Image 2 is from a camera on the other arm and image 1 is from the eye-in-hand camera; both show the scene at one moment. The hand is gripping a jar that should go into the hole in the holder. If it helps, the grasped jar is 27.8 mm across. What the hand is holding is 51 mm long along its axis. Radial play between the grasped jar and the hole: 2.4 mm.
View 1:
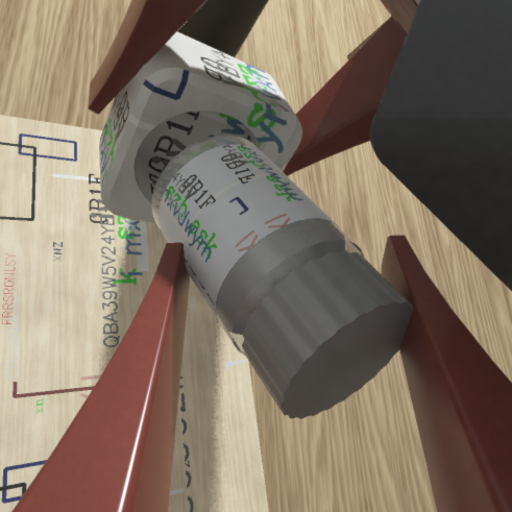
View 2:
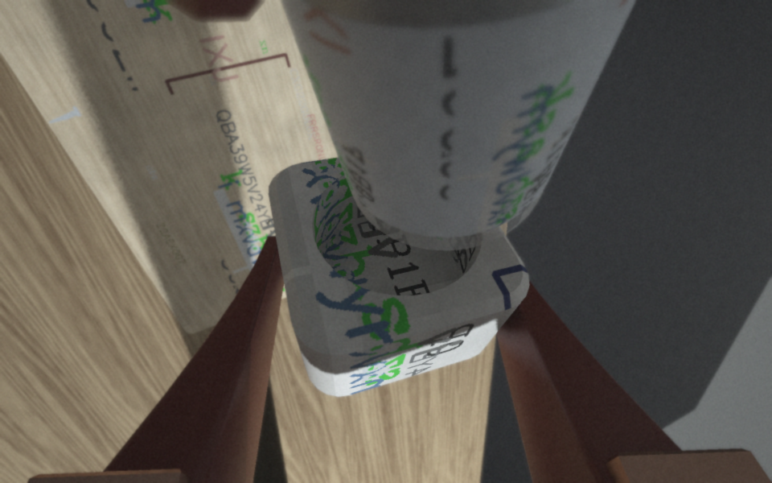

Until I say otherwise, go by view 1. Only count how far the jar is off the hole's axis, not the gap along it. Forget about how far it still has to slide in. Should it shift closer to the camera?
No
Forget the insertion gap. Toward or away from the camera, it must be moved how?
Away from the camera
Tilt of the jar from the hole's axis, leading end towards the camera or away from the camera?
towards
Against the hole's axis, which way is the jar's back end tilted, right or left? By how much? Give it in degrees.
15° right
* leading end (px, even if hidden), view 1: x=208, y=187
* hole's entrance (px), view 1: x=200, y=168
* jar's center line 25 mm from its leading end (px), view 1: x=266, y=258
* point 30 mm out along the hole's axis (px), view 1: x=223, y=249
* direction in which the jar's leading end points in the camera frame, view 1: [-0.54, -0.61, 0.59]
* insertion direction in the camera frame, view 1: [-0.29, -0.67, 0.68]
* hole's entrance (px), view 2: x=398, y=220
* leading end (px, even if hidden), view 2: x=443, y=171
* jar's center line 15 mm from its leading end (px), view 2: x=446, y=89
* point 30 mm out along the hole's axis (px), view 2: x=422, y=65
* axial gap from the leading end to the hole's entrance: 17 mm
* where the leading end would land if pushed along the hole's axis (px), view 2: x=424, y=239
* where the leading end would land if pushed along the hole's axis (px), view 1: x=197, y=147
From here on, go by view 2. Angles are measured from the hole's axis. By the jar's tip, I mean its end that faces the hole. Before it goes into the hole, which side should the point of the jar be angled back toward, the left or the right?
It should be angled back toward the left.
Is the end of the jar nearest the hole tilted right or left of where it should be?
right
